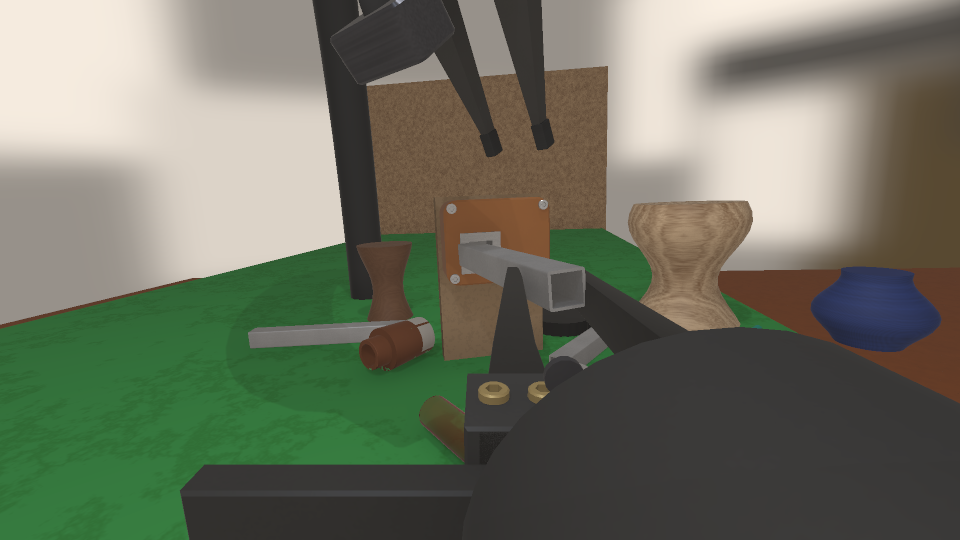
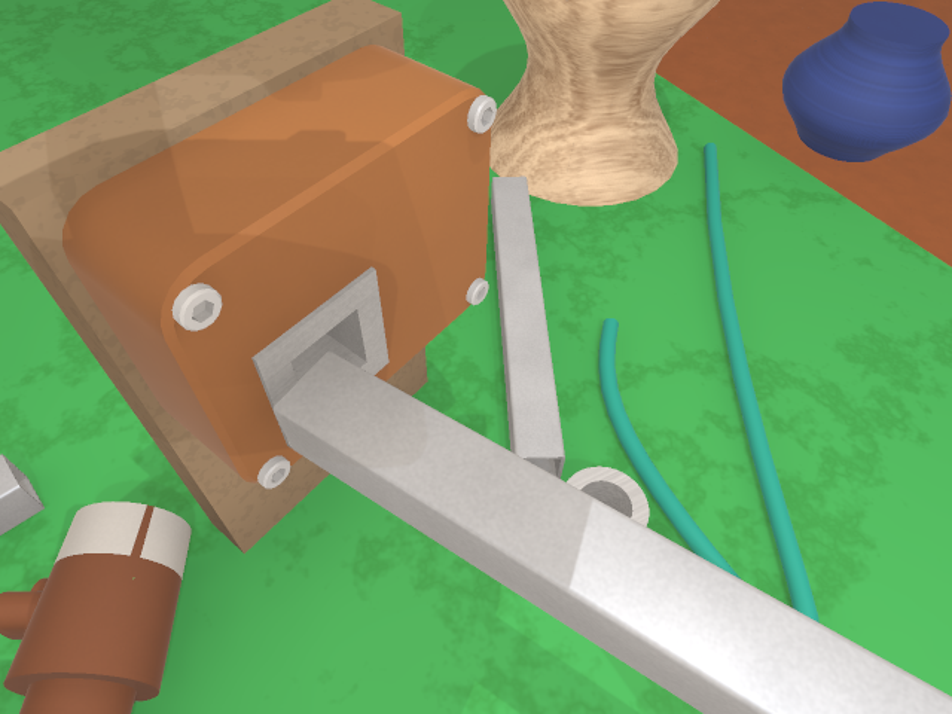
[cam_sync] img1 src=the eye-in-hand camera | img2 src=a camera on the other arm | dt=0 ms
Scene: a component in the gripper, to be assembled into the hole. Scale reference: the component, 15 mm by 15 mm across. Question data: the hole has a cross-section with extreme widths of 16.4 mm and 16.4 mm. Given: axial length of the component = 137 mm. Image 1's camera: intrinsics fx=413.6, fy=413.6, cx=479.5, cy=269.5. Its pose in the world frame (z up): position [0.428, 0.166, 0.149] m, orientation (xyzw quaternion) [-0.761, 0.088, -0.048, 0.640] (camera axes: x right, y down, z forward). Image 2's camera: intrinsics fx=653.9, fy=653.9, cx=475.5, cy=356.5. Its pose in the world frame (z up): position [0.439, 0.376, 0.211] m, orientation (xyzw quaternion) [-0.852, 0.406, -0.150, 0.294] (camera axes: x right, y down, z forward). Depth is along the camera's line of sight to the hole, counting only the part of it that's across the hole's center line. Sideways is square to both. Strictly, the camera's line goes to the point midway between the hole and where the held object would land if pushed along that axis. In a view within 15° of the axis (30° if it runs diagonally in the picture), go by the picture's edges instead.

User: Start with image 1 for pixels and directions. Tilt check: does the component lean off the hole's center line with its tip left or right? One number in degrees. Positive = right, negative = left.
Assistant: -5

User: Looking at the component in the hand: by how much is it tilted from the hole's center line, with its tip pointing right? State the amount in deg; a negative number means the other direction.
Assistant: -5

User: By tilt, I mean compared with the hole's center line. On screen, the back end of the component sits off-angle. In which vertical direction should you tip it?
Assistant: Down

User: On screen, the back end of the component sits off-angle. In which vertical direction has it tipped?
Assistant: Up

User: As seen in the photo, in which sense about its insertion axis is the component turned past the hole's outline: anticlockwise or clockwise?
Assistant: anticlockwise

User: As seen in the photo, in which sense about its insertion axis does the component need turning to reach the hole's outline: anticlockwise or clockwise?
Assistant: clockwise

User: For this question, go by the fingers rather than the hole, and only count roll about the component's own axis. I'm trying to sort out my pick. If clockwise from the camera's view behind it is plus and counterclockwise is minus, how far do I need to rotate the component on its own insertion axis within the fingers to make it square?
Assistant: 5°
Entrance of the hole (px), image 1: (481, 252)
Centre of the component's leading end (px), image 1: (469, 253)
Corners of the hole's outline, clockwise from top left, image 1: (468, 241), (492, 240), (493, 263), (470, 265)
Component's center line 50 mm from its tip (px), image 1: (492, 262)
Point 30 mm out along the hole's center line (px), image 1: (490, 258)
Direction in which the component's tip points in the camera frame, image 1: [-0.28, -0.13, 0.95]
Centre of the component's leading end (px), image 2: (311, 401)
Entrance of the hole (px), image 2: (332, 361)
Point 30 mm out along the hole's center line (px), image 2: (451, 447)
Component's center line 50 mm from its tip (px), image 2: (550, 544)
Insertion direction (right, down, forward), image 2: [-0.78, -0.50, 0.38]
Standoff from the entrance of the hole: 0.42 cm
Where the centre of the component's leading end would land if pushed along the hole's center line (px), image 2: (296, 389)
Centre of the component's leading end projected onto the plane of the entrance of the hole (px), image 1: (468, 253)
